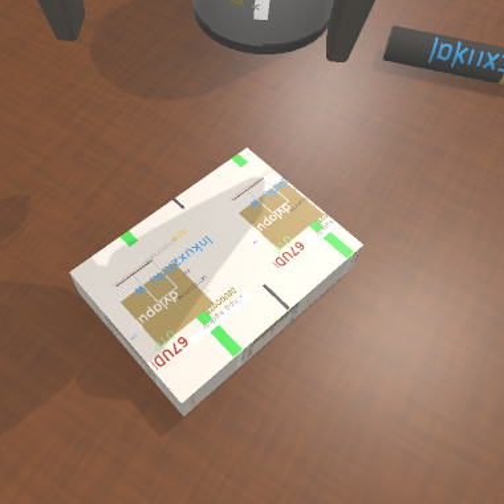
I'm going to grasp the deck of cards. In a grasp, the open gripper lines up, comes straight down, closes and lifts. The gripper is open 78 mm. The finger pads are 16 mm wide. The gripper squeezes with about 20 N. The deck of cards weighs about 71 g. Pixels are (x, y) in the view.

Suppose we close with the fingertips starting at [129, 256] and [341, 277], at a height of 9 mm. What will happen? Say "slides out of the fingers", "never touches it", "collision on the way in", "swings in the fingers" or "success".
collision on the way in
